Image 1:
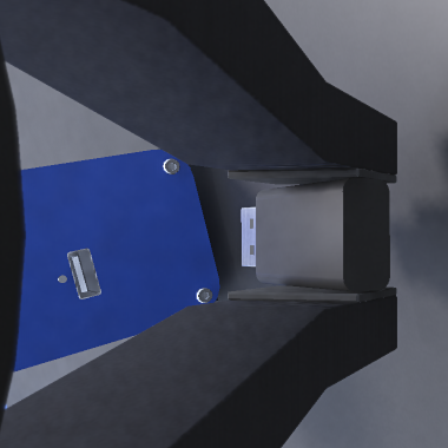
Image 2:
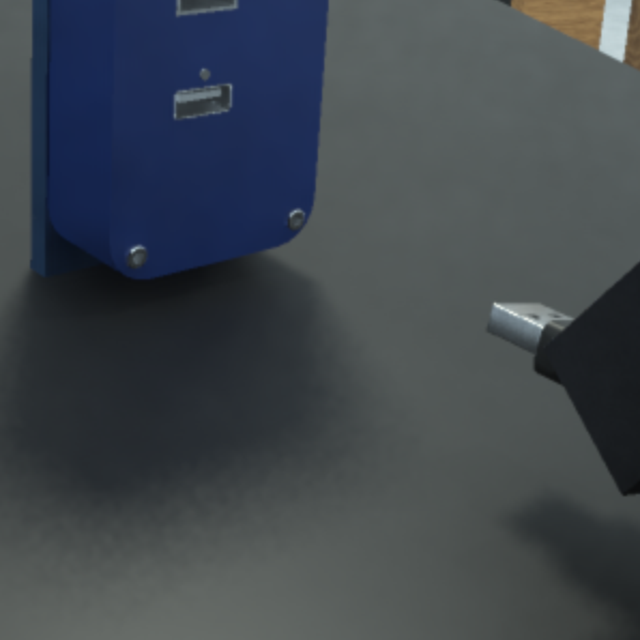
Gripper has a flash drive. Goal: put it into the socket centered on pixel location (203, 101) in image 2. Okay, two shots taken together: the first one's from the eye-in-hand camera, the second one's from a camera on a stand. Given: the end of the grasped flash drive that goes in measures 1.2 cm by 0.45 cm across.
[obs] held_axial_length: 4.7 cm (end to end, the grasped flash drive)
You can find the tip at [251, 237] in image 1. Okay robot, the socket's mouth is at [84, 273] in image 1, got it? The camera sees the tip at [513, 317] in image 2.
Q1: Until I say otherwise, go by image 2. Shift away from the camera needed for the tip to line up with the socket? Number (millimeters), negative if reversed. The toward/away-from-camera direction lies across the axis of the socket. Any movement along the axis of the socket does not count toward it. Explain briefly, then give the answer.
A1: Image 2: tip at [513, 317], socket at [203, 101]
Image 1: tip at [251, 237], socket at [84, 273]
Let g be the gap along the axis, d the offset away from image 2's camera, and s the offset downward in image 2
s ≈ 11.1 mm
In image 2 it looks 57.9 mm out along the axis: 0.64 g + 0.77 d - 0.02 s = 57.9
In image 1 it looks -11.8 mm across the axis (down is positive): -1.0 d + 0.08 s = -11.8
Solving: g = 75.6 mm, d = 12.7 mm
So: -12.7
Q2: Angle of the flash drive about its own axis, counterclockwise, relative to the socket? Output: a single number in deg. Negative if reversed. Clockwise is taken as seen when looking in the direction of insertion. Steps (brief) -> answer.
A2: Across its tip, its midline runs from [509, 330] to [517, 303]
Matched to the socket, that would run from [511, 330] to [514, 304]
So it's rolled about 14° clockwise
So: -14
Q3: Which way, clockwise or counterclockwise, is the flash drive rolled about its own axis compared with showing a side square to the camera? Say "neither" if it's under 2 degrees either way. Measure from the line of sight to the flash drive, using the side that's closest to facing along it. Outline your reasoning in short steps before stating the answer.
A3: Across its tip, its midline runs from [509, 330] to [517, 303]
Square to the camera, that would run from [507, 330] to [519, 304]
So it's rolled about 16° counterclockwise
So: Counterclockwise
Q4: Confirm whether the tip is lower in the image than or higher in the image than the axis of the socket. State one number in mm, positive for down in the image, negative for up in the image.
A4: 11.1
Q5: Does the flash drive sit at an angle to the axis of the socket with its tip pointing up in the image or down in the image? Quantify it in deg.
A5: 1 degree down
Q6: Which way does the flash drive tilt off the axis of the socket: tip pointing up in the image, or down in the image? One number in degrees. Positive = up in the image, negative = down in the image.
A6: -1
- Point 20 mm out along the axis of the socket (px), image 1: [104, 276]
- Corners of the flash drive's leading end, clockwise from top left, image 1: [240, 207], [262, 208], [262, 265], [241, 266]
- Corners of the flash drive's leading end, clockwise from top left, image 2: [492, 303], [540, 303], [533, 330], [485, 331]
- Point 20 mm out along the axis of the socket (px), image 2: [270, 130]
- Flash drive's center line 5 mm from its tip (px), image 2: [537, 328]
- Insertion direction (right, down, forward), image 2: [-0.64, -0.30, 0.71]
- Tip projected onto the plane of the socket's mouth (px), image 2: [224, 176]
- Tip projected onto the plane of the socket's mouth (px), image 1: [141, 237]
